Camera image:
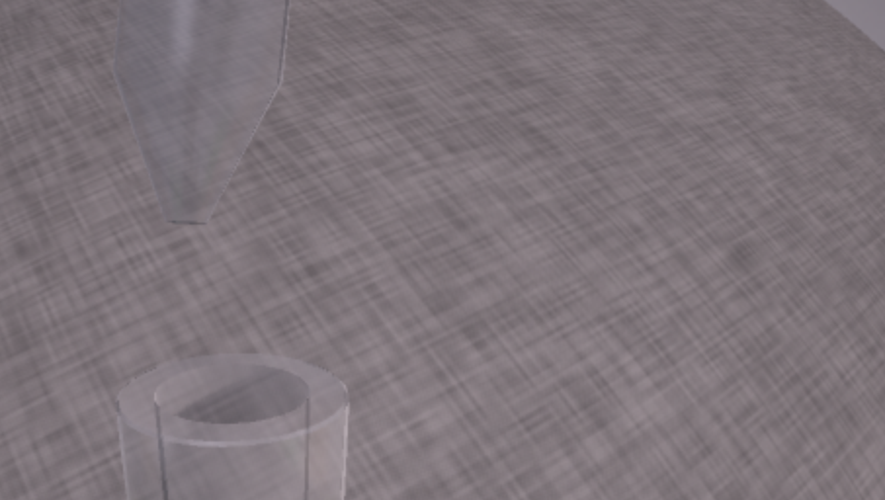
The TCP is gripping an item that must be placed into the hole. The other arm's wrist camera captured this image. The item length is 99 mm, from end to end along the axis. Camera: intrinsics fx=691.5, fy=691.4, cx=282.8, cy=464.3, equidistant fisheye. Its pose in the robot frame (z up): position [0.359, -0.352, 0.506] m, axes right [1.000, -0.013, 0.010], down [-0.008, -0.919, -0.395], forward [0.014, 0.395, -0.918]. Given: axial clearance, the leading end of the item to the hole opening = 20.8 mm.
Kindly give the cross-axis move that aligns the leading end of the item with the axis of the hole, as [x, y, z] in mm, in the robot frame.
[3.9, 3.7, -2.9]
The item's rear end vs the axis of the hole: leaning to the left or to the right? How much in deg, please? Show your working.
Tip at (186, 222)
20 mm back along its center line: (201, 33)
If it were straight, that would be at (181, 31)
The difference has a component of 19.9 px to the right
At about 10.09 px/mm, that's 19.9 / 10.09 = 2.0 mm
Its rear end leans asin(2.0 / 20) = 6° that way, so its tip points to the left
Answer: 6 deg right
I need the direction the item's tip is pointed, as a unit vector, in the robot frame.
[-0.09, -0.69, -0.72]
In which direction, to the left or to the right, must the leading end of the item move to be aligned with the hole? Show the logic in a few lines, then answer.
Tip at (186, 222), hole at (231, 390)
Gap along the axis ≈ 20.8 mm
Pushed straight in, it lands at (195, 407)
Its miss has a component of 37.6 px to the left
Scale that way ≈ 8.62 px/mm
Offset = 37.6 / 8.62 = 4.4 mm
Answer: Right
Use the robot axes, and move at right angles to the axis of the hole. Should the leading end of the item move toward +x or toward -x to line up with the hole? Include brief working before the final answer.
Move to the right ≈ 4.4 mm, along [1.00, 0.07, -0.06]
Move away from the viewer ≈ 4.3 mm, along [-0.09, 0.78, -0.61]
x: 4.4 × 1.0 + 4.3 × -0.09 = 4.0 mm
Answer: +x
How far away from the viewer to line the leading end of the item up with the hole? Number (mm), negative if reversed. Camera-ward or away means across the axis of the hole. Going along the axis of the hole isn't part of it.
4.3
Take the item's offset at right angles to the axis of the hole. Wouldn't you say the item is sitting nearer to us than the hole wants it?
Yes
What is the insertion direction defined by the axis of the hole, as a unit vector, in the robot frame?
[0.00, -0.62, -0.79]
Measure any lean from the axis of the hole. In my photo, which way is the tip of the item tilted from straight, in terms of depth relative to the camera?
Toward the camera
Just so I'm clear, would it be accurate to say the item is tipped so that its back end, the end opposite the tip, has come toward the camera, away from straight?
No
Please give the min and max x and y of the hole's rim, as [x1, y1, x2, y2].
[154, 363, 309, 423]
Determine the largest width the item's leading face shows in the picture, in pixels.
41
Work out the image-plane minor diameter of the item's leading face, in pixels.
3
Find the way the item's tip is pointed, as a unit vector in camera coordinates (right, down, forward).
[-0.09, 0.92, 0.39]
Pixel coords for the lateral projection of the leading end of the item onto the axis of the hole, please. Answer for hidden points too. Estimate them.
(227, 215)
